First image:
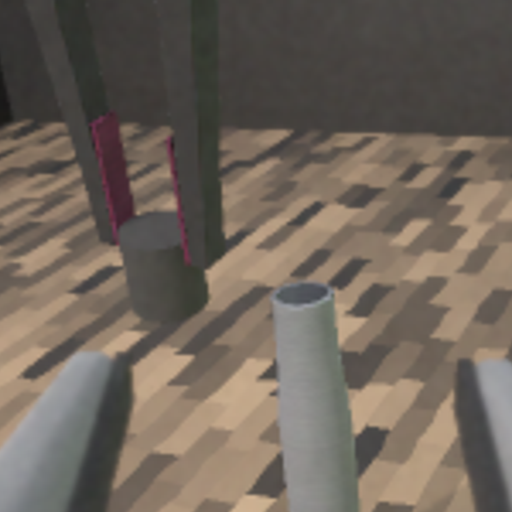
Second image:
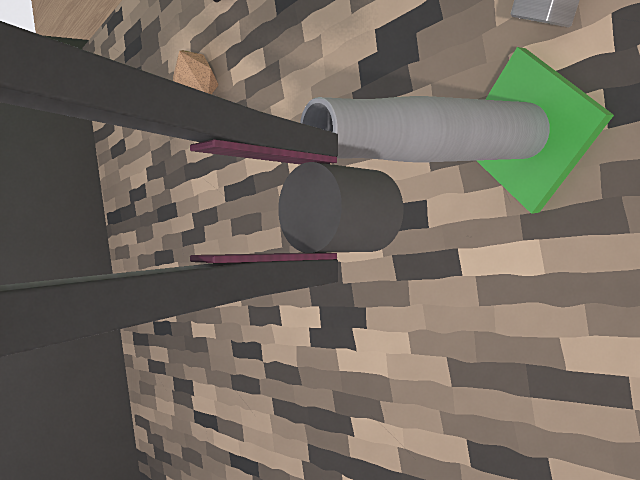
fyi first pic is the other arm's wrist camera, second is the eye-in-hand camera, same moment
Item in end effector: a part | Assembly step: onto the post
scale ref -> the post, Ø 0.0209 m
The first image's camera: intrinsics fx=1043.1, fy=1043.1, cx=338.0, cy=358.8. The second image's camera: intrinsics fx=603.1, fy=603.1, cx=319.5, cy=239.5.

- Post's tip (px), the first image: x=302, y=293
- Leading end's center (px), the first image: x=170, y=301
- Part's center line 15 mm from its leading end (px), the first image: x=163, y=260
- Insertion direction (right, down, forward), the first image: [0.08, 0.89, 0.46]
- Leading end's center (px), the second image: x=371, y=210
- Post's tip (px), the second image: x=317, y=128
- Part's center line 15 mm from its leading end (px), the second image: x=336, y=209
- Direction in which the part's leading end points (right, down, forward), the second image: [0.71, 0.00, 0.71]
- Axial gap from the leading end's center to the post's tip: 6.5 mm
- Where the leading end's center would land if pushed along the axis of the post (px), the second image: x=386, y=209
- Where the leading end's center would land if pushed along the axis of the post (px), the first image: x=173, y=320

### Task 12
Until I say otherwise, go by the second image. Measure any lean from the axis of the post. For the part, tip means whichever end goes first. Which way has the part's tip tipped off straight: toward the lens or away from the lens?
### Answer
Away from the lens, by 7.1°.

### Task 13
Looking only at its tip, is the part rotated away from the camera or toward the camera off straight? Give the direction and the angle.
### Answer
Away from the camera, 7.1°

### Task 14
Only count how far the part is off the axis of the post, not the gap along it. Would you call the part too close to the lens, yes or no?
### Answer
Yes

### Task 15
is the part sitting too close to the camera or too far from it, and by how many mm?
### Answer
too close to the camera, 33.1 mm

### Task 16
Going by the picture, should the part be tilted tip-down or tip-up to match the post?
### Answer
tip-up

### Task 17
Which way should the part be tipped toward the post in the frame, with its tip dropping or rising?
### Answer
rising

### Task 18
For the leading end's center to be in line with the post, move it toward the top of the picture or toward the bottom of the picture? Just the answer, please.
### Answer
Up

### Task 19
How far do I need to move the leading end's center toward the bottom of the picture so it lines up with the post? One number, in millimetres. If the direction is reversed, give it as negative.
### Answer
-26.7
